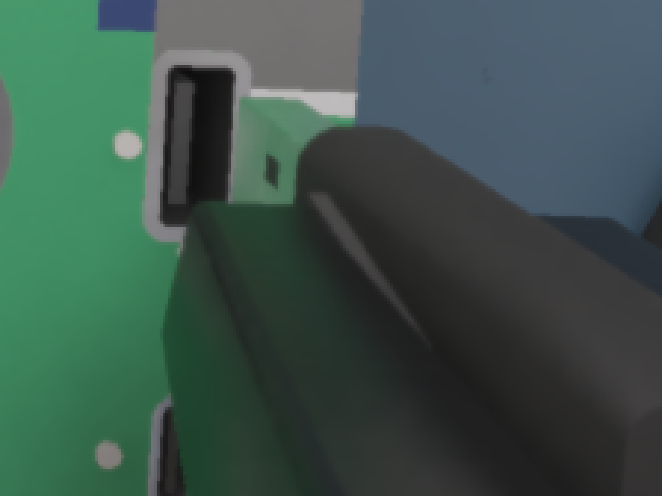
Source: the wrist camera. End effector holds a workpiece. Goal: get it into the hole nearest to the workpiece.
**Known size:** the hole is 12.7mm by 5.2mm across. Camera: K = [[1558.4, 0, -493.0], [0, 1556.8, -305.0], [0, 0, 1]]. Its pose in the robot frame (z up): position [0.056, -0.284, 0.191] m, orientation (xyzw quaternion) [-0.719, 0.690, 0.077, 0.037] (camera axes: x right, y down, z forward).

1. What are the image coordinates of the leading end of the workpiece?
[263, 177]
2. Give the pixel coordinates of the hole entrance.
[196, 147]
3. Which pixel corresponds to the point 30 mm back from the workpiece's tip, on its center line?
[528, 398]
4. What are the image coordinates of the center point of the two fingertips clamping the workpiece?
[373, 265]
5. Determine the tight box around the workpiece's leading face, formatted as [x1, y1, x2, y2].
[225, 95, 301, 259]
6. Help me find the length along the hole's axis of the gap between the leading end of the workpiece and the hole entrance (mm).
7.5 mm
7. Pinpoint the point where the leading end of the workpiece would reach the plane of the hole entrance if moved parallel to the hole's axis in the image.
[217, 141]
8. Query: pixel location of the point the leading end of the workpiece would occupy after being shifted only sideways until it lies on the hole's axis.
[241, 183]
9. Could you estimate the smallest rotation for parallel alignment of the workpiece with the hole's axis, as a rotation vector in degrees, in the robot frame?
[0, 1, 0]
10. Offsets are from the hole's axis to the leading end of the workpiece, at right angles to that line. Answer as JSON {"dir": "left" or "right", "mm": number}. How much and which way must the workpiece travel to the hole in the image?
{"dir": "left", "mm": 1.6}
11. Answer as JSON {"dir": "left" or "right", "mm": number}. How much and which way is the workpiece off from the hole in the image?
{"dir": "right", "mm": 1.6}
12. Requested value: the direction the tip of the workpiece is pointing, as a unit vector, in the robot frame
[0.02, 0.15, -0.99]
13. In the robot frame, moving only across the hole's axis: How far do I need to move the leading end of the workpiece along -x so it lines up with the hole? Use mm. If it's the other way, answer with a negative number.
0.5
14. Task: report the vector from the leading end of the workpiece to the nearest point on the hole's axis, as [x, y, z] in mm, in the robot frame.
[-0.5, 1.5, 0.2]
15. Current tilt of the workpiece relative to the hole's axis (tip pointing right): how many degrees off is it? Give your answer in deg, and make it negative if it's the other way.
0
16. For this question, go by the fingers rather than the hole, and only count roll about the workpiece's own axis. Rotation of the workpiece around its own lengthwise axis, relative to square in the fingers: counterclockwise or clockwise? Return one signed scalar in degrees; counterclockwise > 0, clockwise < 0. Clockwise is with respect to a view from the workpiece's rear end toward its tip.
0
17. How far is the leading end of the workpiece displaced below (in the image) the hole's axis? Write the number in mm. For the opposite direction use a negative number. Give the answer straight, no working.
-0.4
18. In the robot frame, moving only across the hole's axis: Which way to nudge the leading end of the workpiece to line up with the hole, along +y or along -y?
+y
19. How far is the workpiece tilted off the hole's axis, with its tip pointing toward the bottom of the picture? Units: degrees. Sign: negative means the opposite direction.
-1
